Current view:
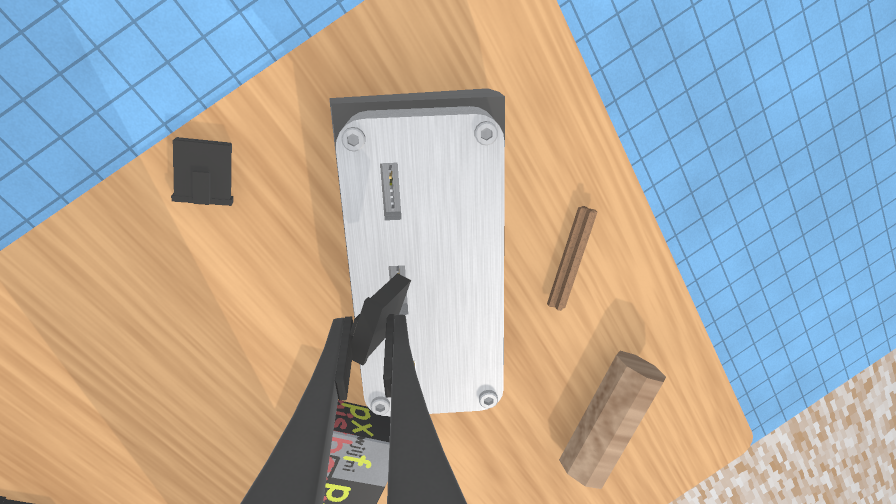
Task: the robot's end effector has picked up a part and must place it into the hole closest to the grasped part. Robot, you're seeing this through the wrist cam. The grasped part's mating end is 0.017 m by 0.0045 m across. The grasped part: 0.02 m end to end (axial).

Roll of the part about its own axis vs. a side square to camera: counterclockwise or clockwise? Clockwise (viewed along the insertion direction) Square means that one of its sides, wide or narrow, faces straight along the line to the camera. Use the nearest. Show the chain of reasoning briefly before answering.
Across its leading end, its midline runs from (389, 297) to (403, 304)
Square to the camera, that would run from (390, 295) to (401, 306)
So it's rolled about 21° counterclockwise
So: Counterclockwise
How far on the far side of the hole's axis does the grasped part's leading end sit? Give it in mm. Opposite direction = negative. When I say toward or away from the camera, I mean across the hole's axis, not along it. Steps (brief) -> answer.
Leading end at (396, 300), hole at (398, 290)
Gap along the axis ≈ 18.7 mm
Pushed straight in, it lands at (398, 273)
Its miss has a component of 17.2 px toward the camera
Scale that way ≈ 2.82 px/mm
Offset = 17.2 / 2.82 = 6.1 mm
So: -6.1
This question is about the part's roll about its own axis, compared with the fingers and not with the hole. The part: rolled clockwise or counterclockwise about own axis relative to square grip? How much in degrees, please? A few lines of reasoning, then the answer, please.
Across its leading end, its midline runs from (389, 297) to (403, 304)
Square in the fingers, that would run from (388, 299) to (403, 301)
So it's rolled about 22° clockwise
So: 22° clockwise
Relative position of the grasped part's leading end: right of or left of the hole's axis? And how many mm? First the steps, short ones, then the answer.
Leading end at (396, 300), hole at (398, 290)
Gap along the axis ≈ 18.7 mm
Pushed straight in, it lands at (398, 273)
Its miss has a component of 1.7 px left
Scale that way ≈ 3.13 px/mm
Offset = 1.7 / 3.13 = 0.5 mm
So: 0.5 mm left
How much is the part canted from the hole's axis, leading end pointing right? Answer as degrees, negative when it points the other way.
+22
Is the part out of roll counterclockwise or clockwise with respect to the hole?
Clockwise
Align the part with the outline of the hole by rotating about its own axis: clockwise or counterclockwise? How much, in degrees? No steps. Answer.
22° counterclockwise
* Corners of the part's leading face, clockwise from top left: (397, 272), (411, 279), (394, 327), (381, 320)
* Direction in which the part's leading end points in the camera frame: [0.32, -0.33, 0.89]
